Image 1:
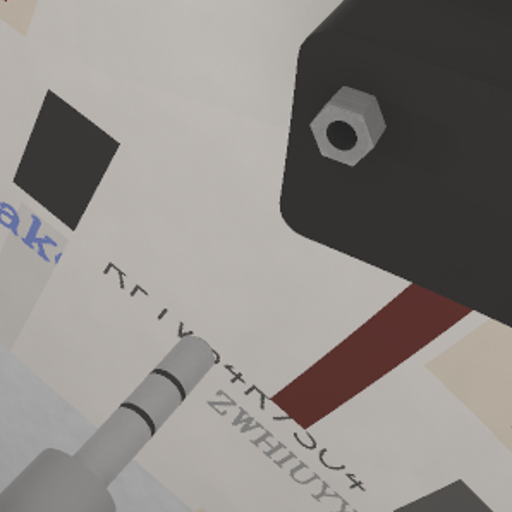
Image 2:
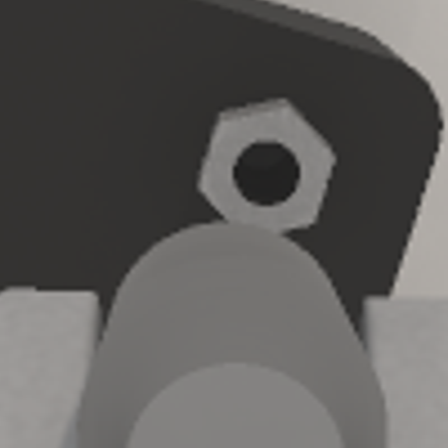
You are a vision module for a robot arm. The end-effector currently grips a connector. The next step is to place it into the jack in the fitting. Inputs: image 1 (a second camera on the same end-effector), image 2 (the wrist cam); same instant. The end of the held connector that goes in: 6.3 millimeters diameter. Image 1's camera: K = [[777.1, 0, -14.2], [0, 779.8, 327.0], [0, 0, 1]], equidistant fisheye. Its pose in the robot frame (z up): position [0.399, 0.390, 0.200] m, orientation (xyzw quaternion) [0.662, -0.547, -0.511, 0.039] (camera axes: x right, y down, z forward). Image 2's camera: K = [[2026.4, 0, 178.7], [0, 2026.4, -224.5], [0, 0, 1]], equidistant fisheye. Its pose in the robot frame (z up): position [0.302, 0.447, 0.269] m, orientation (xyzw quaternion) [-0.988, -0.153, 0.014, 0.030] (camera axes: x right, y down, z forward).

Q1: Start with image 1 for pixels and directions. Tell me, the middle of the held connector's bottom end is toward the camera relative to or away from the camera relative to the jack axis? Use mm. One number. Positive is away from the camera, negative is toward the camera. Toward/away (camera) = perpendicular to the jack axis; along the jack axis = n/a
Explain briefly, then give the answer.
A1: Tip at [200, 348], jack at [341, 135]
Gap along the axis ≈ 62.1 mm
Pushed straight in, it lands at [339, 155]
Its miss has a component of 17.0 px away from the camera
Scale that way ≈ 3.97 px/mm
Offset = 17.0 / 3.97 = 4.3 mm
Final answer: 4.3
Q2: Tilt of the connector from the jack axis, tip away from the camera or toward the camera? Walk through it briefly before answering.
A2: If it were straight, the connector would be seen about 52° from end-on
It's seen about 54° from end-on
Its rear end leans 54 - 52 = 2° away from the camera, so its tip points toward the camera
Final answer: Toward
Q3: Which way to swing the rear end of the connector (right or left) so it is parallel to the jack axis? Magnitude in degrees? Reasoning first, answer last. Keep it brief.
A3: Tip at [200, 348]
30 mm back along its center line: [77, 485]
If it were straight, that would be at [88, 490]
The difference has a component of 11.8 px left
At about 7.48 px/mm, that's 11.8 / 7.48 = 1.6 mm
Its rear end leans asin(1.6 / 30) = 3° that way, so its tip points right
Final answer: Right, 3°
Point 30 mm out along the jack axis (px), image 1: [286, 212]
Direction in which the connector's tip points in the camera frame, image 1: [0.68, -0.59, 0.43]
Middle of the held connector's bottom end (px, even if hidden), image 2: [222, 274]
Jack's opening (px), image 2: [266, 173]
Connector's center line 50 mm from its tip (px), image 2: [230, 403]
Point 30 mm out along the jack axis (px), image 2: [275, 219]
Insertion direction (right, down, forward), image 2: [0.02, 0.06, 1.00]
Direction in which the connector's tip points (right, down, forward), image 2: [0.01, 0.13, 0.99]
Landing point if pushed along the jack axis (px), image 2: [220, 163]
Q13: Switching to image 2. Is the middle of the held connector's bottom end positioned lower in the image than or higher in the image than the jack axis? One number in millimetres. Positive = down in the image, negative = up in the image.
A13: -1.1
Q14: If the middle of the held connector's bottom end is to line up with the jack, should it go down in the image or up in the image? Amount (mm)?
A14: Down, 1.1 mm
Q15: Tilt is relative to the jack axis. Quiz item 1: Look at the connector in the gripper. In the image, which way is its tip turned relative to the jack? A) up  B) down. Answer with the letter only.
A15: B
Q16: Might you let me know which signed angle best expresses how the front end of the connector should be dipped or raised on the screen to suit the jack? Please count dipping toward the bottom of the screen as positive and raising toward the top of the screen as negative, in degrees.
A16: -4°
